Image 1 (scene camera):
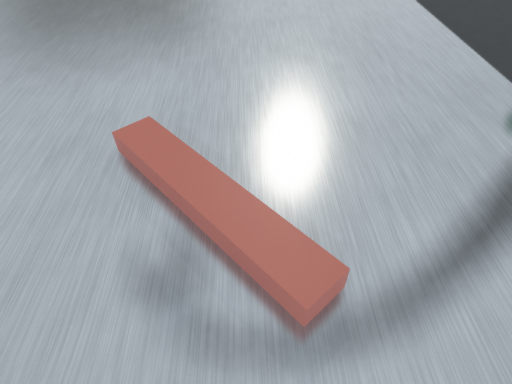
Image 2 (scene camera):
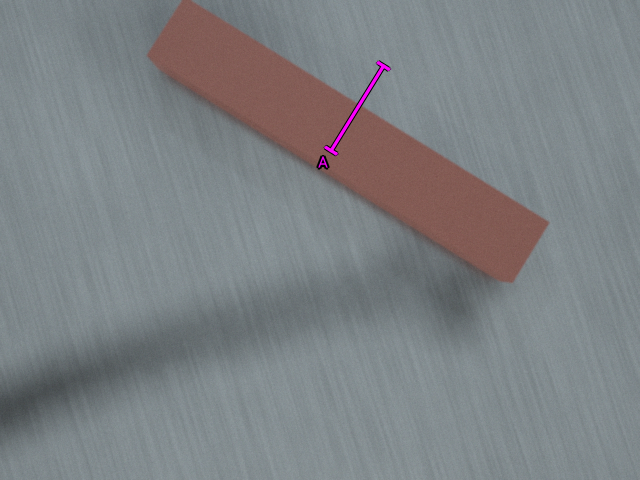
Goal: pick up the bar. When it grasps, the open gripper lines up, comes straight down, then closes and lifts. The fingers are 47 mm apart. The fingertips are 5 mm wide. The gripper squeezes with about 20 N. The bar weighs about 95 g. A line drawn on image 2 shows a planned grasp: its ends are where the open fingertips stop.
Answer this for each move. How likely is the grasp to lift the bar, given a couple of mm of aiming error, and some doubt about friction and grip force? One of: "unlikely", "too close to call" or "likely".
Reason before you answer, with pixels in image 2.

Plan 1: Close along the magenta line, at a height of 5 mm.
Open fingertips: [331, 150] and [383, 65]
Way in: a finger hits the bar at [336, 147].
Answer: unlikely
